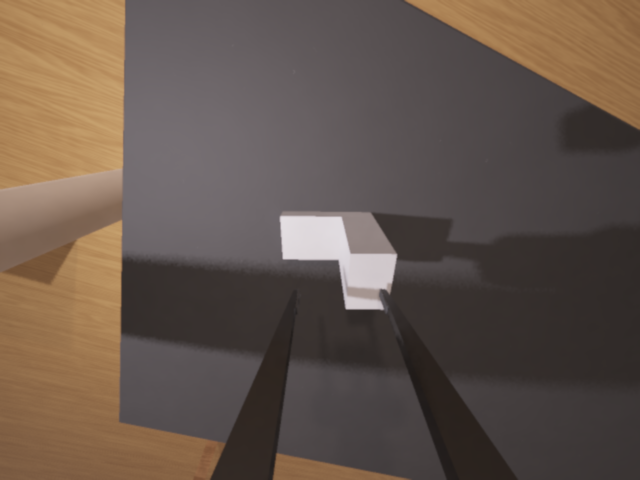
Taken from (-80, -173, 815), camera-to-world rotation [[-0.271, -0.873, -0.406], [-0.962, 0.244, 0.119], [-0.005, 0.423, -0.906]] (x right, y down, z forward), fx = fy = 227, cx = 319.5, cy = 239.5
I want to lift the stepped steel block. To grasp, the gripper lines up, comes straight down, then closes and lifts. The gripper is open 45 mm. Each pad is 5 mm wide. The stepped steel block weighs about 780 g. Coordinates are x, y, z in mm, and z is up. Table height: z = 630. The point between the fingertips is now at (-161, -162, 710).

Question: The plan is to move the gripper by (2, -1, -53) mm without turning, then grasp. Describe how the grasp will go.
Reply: A finger hits the stepped steel block on the way in.
